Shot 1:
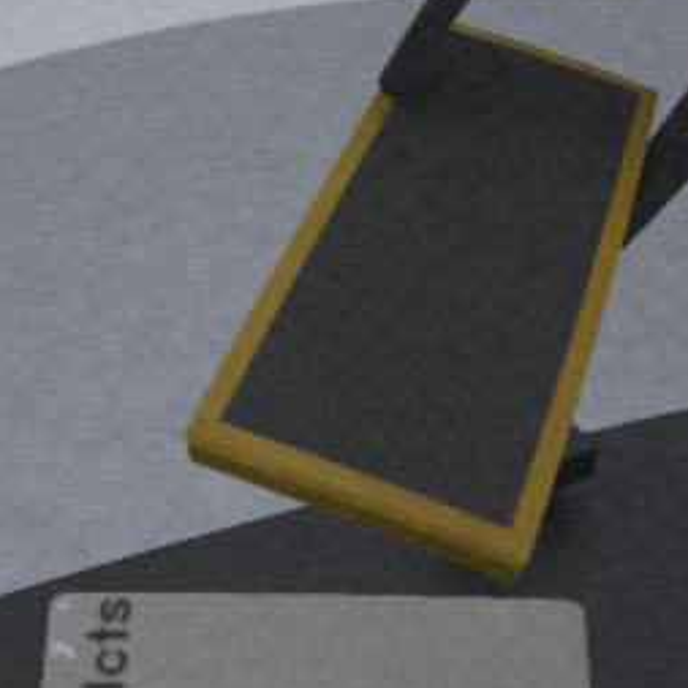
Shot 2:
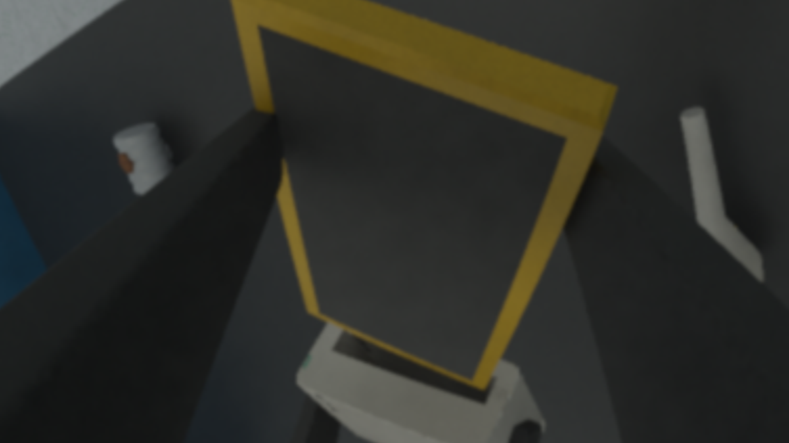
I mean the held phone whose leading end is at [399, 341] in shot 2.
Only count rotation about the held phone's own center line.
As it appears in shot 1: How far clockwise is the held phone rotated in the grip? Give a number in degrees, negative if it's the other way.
-22
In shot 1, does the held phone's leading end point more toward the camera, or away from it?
toward
